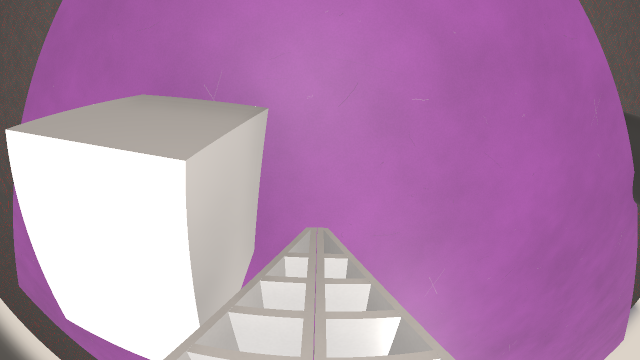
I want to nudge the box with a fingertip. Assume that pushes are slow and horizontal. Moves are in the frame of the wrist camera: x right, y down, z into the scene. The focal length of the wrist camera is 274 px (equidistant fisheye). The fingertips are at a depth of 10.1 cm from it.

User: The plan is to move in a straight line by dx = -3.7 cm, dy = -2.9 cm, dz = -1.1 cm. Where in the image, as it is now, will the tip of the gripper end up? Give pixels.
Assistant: (211, 163)

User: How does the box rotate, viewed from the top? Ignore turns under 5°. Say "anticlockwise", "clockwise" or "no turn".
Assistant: anticlockwise

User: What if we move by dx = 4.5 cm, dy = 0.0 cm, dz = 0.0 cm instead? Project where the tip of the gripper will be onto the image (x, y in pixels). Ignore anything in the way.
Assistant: (430, 238)

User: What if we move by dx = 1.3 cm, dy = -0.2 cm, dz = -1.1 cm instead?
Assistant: (355, 241)
